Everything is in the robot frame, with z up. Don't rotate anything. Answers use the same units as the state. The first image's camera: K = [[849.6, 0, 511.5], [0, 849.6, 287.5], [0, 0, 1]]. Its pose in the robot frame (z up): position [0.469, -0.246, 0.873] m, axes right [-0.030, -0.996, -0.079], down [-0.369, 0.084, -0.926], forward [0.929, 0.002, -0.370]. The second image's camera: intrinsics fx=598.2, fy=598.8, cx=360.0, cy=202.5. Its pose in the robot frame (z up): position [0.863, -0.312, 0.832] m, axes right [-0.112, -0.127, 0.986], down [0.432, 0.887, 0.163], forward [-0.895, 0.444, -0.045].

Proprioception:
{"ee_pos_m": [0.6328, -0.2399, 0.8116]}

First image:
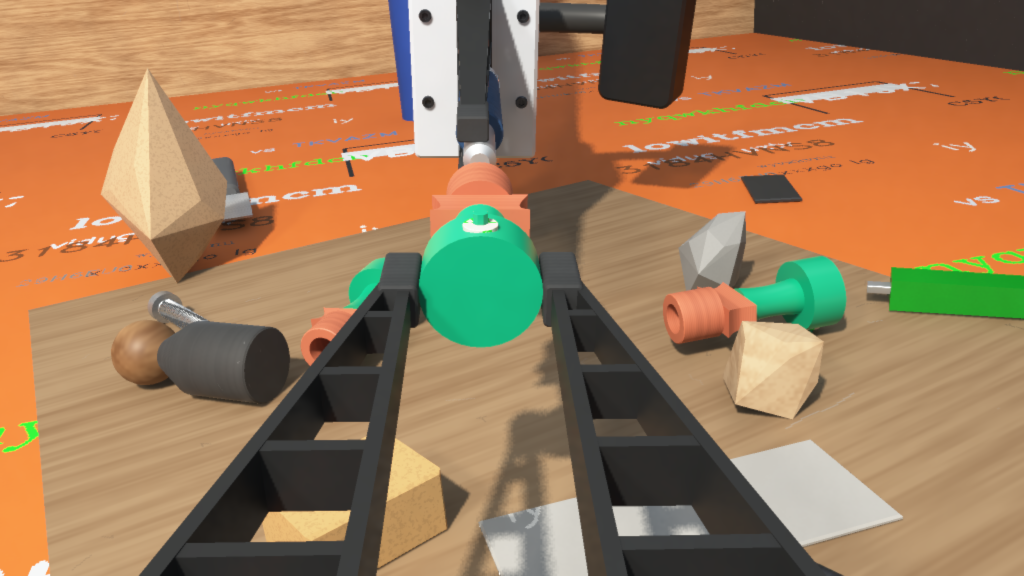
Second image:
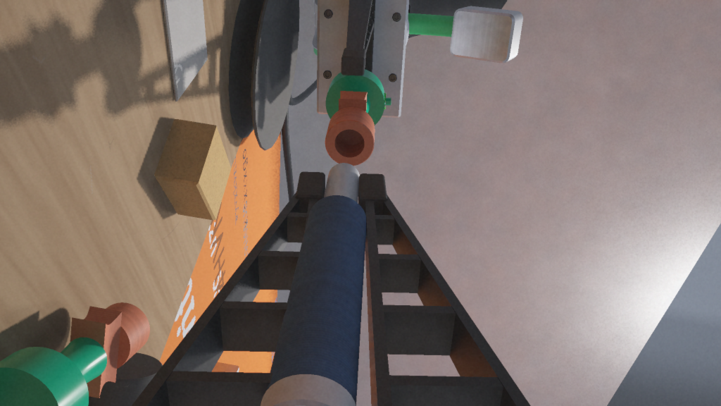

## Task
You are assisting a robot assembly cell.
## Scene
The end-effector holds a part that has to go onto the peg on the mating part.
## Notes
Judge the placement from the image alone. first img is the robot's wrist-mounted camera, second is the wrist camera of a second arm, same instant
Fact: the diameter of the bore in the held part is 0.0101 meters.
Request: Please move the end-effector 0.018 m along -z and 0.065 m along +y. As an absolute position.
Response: [0.6328, -0.1749, 0.7936]
